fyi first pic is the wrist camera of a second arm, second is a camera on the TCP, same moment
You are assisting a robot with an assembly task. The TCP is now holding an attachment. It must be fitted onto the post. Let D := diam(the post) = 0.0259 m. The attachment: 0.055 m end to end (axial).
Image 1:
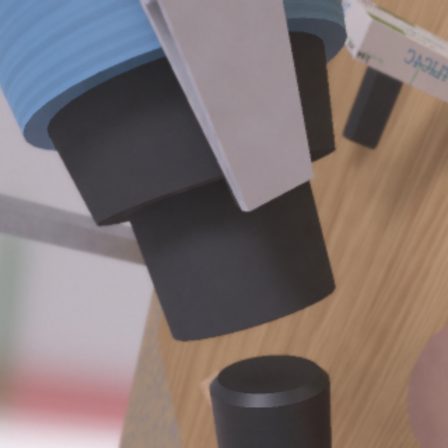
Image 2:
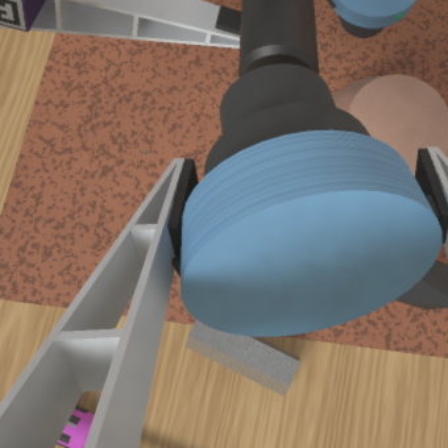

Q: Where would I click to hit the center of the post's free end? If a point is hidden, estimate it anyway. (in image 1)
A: [268, 372]
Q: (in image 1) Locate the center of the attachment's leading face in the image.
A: [253, 311]
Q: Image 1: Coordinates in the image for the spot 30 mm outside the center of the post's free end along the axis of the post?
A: [255, 223]
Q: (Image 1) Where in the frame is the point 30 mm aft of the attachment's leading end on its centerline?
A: [203, 148]
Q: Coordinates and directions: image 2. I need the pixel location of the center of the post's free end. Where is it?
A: [279, 78]
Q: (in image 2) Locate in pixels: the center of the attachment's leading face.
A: [276, 108]
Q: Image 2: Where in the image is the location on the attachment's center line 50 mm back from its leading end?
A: [311, 255]
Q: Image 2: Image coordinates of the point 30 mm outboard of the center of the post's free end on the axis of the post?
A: [279, 158]
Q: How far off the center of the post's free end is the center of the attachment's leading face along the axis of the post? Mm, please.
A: 13.7 mm
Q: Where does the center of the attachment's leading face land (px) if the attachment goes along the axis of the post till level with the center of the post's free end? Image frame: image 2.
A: [276, 73]
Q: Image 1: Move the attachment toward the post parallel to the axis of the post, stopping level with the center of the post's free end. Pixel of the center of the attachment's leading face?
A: [260, 375]
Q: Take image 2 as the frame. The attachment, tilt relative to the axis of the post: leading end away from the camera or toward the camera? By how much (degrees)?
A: Away, 10°
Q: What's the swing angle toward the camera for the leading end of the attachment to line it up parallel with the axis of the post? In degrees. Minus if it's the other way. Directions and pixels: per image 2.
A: 10
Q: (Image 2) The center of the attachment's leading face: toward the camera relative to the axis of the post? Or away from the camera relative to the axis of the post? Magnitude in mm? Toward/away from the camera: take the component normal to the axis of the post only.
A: Toward, 2.2 mm
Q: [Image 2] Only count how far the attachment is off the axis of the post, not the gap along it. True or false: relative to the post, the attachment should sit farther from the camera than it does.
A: True
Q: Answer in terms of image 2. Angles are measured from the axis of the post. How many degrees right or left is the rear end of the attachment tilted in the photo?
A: 9° right.
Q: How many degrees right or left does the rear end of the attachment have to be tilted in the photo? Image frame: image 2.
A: 9° left.
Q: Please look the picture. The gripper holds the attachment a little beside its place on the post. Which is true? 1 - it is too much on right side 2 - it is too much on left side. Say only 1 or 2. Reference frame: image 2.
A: 2
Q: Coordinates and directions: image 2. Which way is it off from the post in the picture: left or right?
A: Left
